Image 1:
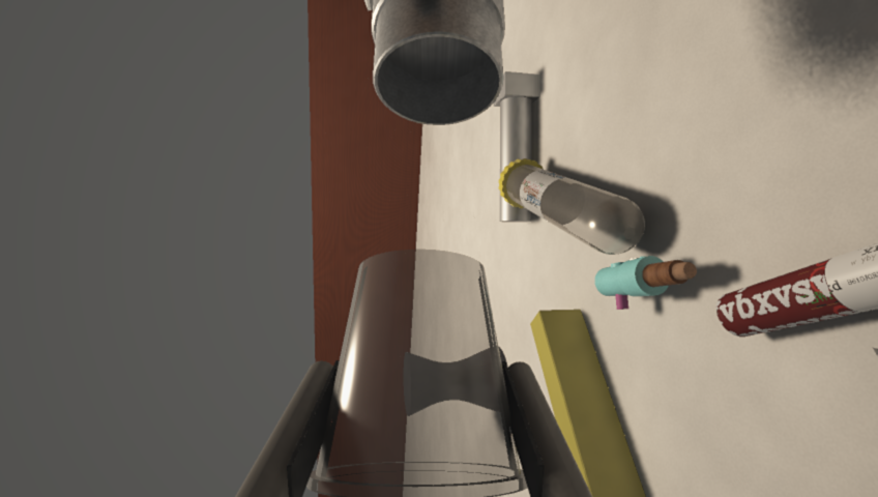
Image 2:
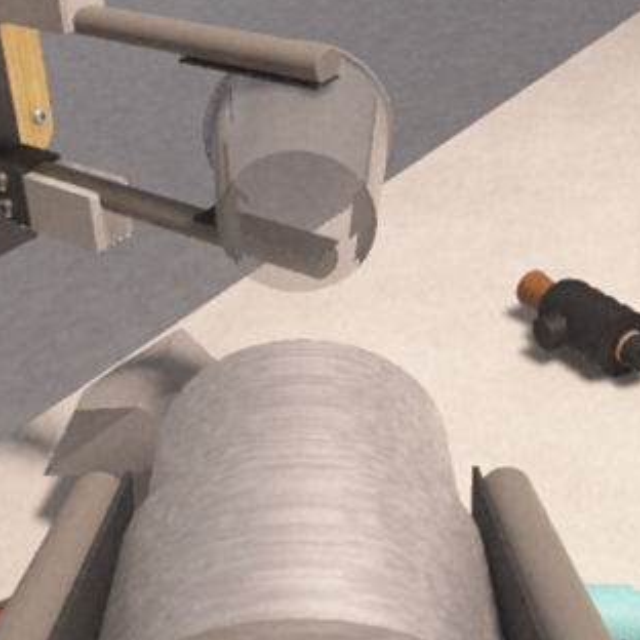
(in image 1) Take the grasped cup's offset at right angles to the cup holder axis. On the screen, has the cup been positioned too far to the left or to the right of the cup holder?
It has been positioned too far to the left.
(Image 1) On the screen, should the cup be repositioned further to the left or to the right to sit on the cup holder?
It should be repositioned further to the right.
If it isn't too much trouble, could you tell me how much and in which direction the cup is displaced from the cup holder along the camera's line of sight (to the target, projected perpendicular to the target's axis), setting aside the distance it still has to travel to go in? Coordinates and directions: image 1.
1.6 mm toward the camera
